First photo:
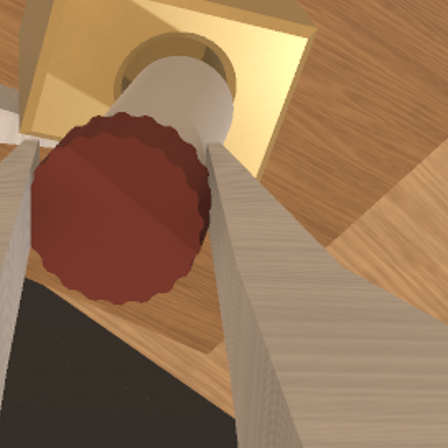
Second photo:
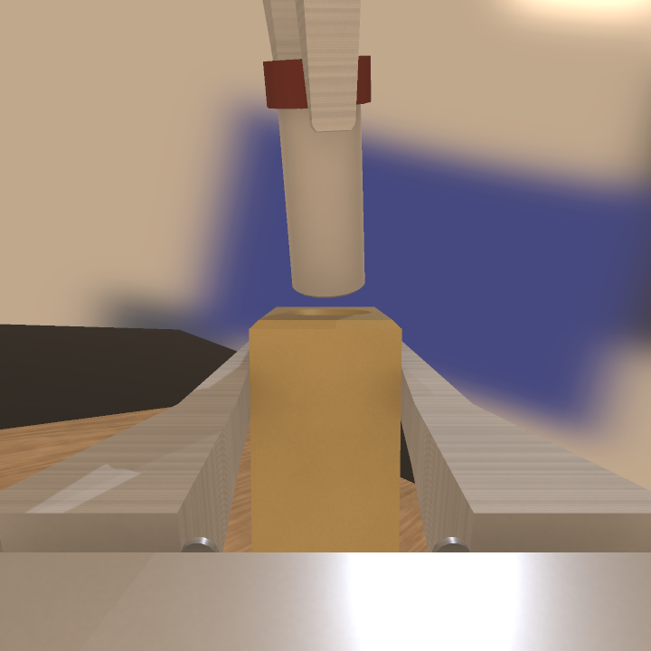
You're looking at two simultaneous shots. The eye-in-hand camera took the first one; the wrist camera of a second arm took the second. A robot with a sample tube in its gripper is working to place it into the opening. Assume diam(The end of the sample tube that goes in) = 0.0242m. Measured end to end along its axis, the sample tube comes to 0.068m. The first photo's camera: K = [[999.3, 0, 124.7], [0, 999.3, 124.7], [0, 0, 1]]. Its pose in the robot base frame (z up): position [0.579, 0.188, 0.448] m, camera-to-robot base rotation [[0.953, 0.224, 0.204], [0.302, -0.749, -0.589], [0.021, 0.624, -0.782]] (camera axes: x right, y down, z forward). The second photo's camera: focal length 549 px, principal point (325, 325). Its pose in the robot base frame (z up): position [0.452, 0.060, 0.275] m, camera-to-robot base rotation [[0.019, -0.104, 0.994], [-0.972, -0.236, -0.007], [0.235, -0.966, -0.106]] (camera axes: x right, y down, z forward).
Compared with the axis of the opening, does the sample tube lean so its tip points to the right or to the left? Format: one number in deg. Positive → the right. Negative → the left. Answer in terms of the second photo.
3
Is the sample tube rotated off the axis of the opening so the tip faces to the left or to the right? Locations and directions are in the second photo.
right
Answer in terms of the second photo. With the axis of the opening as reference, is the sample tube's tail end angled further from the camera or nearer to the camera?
nearer
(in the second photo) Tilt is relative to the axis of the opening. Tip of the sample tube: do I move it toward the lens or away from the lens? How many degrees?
Toward the lens, 20°
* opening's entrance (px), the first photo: (175, 90)
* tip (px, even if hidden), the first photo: (180, 106)
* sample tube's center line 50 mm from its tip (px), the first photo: (135, 182)
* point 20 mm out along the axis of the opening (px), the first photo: (188, 127)
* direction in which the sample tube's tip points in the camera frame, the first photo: [0.22, -0.29, 0.93]
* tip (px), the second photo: (328, 285)
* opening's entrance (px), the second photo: (328, 312)
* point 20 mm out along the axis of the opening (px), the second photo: (328, 252)
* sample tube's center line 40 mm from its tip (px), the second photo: (322, 162)
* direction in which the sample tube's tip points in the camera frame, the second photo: [0.05, 0.90, 0.43]
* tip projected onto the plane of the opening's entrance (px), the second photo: (328, 312)
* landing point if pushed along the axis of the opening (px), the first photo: (175, 91)
